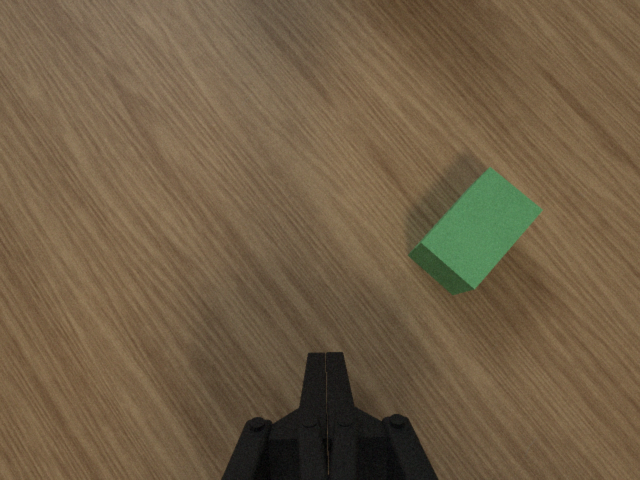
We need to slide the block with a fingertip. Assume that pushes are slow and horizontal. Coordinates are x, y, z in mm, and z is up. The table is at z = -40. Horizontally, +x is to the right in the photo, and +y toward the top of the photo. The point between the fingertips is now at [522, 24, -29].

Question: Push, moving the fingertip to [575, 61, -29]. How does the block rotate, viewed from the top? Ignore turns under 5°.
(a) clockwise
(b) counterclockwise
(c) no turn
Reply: b
